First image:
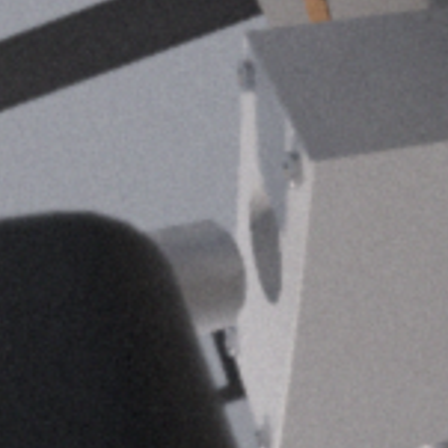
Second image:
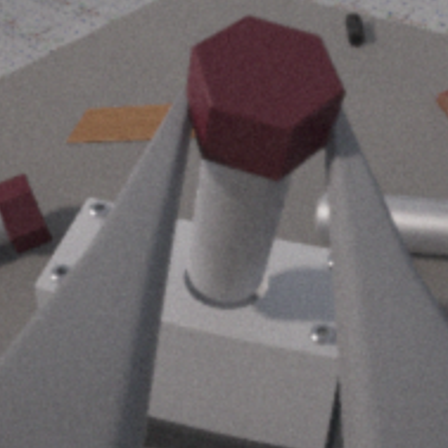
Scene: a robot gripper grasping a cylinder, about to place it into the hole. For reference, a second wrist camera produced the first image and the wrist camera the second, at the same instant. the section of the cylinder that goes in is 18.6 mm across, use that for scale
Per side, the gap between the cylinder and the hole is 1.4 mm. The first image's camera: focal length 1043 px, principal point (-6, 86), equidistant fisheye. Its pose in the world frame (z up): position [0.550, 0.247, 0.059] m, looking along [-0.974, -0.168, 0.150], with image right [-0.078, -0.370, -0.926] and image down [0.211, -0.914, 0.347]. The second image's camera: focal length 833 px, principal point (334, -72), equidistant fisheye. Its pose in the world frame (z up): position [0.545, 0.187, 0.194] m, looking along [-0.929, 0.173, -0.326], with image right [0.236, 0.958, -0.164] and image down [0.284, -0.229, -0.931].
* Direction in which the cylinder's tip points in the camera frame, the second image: [-0.20, 0.80, 0.57]
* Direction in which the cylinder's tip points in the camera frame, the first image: [0.96, -0.13, 0.25]
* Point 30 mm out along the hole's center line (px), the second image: (230, 190)
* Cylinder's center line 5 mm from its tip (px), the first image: (200, 277)
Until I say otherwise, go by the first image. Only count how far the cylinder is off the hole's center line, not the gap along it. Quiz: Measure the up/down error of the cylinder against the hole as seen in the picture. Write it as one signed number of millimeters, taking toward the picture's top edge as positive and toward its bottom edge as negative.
-3.6 mm
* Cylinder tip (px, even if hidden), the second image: (224, 272)
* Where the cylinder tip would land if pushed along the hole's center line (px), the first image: (274, 263)
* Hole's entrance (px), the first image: (264, 244)
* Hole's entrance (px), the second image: (226, 278)
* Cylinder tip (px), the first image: (226, 271)
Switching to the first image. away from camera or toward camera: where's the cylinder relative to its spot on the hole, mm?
toward camera, 5.0 mm
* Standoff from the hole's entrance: 8.5 mm
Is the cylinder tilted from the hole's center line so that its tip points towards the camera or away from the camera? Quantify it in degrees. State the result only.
Away, 14°
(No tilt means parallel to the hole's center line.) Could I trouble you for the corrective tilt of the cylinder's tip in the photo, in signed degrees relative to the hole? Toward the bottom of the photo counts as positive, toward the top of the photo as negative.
+3°
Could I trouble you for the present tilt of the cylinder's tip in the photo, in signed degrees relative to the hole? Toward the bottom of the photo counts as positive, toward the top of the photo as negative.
-3°
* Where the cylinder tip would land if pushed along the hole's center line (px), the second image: (223, 295)
